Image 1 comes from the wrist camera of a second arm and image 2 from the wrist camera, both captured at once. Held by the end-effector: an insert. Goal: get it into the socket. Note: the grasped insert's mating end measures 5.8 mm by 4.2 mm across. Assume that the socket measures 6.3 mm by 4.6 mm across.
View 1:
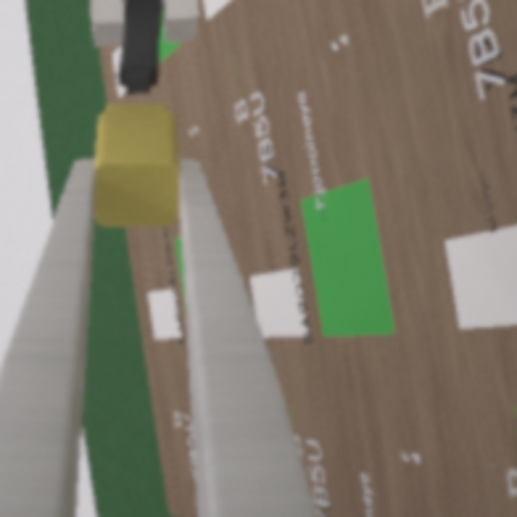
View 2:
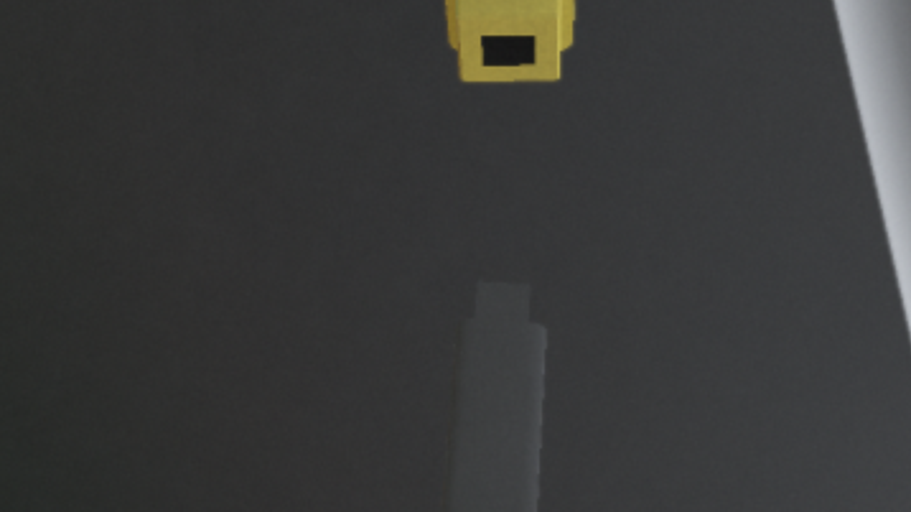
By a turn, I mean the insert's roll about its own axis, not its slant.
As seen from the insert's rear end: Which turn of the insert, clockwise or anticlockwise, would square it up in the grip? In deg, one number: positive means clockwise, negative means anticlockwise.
0.0
